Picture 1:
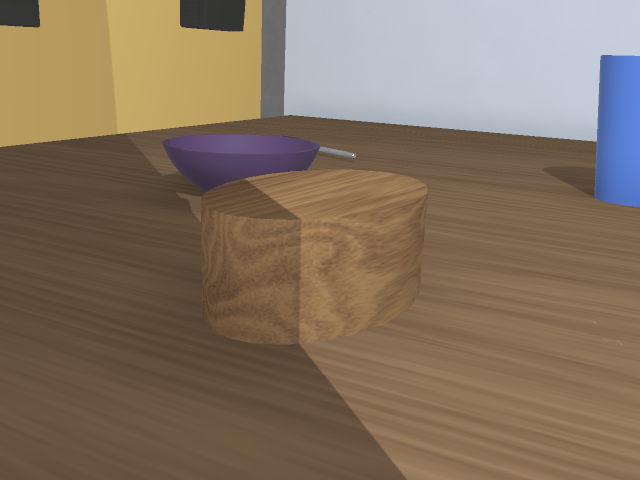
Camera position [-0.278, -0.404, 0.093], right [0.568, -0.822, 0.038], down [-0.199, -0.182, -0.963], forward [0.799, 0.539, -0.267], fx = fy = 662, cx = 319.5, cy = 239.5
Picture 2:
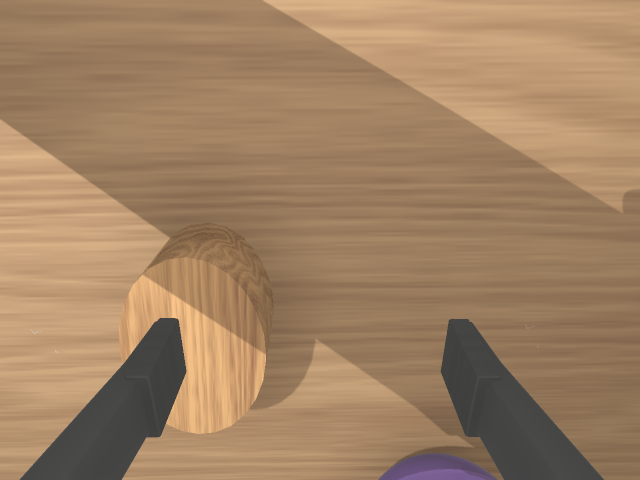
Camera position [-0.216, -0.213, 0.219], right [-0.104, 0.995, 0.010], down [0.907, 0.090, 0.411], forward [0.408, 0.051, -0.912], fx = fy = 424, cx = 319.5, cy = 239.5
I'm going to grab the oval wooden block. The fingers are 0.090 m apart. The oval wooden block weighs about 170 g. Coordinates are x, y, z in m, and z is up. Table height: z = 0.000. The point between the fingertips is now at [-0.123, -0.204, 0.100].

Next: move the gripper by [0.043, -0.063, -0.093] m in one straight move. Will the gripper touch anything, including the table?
Yes
